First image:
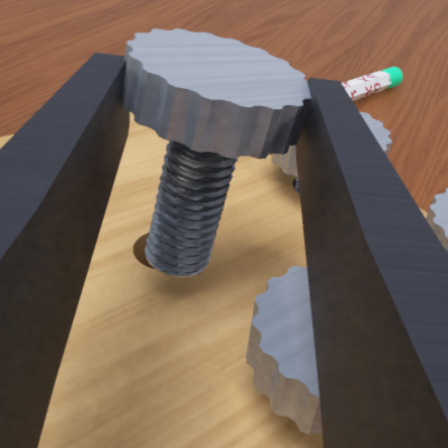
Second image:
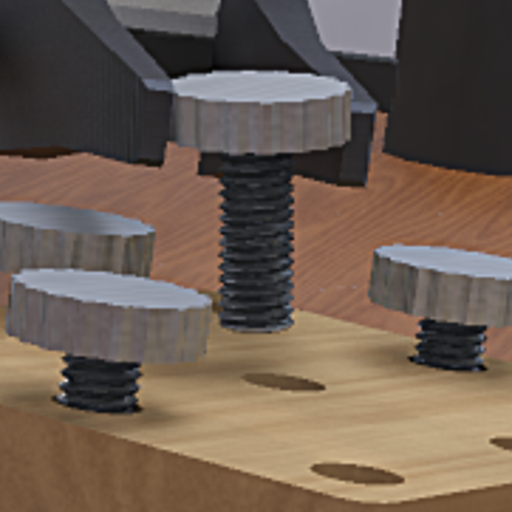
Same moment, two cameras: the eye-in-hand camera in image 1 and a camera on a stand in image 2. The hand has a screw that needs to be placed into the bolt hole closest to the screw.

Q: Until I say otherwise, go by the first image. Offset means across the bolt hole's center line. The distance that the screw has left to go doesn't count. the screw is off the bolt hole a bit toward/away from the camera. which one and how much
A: toward, 10.6 mm

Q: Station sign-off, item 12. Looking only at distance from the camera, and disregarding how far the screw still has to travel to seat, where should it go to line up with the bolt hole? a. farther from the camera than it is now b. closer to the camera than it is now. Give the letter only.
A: a

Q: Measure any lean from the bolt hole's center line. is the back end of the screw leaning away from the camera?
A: yes

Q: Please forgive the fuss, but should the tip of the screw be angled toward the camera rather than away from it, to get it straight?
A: No

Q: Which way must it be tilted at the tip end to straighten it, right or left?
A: right
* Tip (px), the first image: [176, 258]
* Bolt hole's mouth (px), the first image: [165, 249]
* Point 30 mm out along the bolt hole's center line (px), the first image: [172, 115]
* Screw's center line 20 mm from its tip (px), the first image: [199, 164]
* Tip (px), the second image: [255, 325]
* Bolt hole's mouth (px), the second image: [283, 382]
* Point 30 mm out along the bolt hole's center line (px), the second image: [310, 189]
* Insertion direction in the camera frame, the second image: [-0.14, 0.98, 0.11]
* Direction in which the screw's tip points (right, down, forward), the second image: [-0.02, 0.98, 0.19]
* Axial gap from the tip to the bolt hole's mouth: 6.6 mm
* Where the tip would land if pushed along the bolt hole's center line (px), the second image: [250, 367]
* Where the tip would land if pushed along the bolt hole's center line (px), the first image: [174, 284]
